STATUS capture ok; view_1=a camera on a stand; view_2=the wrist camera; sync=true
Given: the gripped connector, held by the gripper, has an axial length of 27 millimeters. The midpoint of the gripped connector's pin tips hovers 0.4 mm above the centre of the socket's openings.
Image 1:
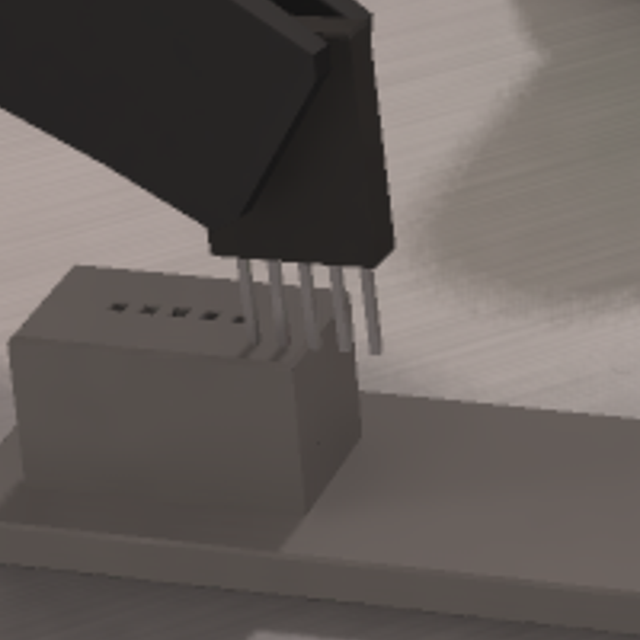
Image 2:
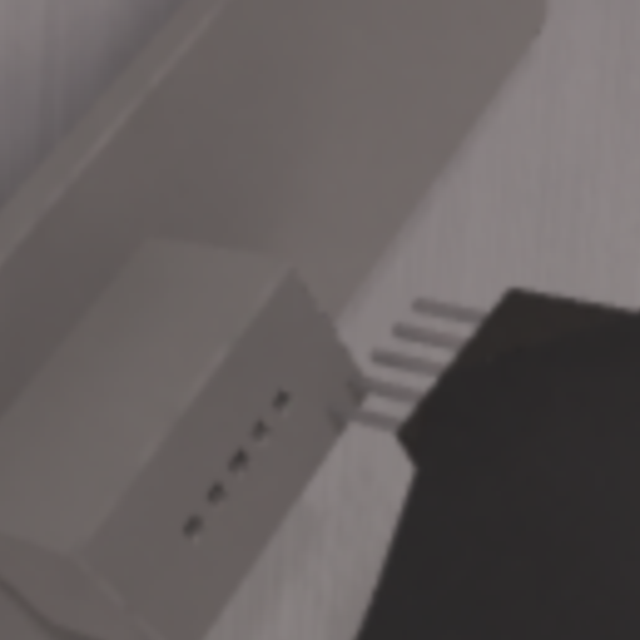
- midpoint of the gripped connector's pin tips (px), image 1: (315, 347)
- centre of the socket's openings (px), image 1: (179, 312)
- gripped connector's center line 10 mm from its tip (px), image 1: (299, 227)
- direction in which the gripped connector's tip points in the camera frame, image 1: [0.06, 0.90, 0.44]
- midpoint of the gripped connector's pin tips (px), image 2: (374, 355)
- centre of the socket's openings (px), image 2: (240, 463)
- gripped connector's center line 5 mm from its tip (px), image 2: (428, 368)
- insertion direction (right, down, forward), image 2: [-0.84, -0.16, 0.52]
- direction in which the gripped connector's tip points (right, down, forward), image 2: [-0.81, -0.18, 0.56]
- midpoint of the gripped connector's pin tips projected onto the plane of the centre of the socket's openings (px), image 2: (370, 354)
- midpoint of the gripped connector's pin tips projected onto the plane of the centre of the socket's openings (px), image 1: (315, 352)

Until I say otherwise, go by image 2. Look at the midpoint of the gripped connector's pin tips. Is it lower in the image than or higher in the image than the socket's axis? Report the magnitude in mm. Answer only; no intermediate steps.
8.9 mm higher

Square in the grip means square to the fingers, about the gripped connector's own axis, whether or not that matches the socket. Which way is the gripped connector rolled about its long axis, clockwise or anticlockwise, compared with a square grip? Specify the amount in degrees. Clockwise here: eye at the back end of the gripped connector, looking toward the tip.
0.1° anticlockwise

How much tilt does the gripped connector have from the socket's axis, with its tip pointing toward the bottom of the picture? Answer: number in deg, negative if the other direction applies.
-1.6

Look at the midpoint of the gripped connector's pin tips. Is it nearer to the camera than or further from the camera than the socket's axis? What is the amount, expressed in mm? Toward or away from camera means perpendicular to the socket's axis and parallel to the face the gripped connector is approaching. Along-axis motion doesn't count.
9.9 mm further

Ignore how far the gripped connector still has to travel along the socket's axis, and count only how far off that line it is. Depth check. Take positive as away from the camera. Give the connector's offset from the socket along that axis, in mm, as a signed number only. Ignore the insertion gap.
+9.9

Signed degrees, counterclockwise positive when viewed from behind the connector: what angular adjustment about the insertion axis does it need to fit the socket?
+3.7

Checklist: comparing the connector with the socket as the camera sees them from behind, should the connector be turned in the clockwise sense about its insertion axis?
No

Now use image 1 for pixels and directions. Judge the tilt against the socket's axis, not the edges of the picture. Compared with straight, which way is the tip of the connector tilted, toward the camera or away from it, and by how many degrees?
Toward the camera, 2.5°

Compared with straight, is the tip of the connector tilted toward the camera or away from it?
The tip is tilted 2.5° toward the camera.
